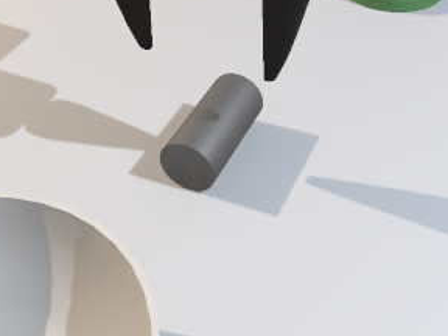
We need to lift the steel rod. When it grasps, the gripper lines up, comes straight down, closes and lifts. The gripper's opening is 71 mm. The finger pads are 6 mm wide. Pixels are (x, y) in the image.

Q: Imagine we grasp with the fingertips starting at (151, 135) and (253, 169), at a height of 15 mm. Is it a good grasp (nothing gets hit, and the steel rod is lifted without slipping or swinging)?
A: Yes.
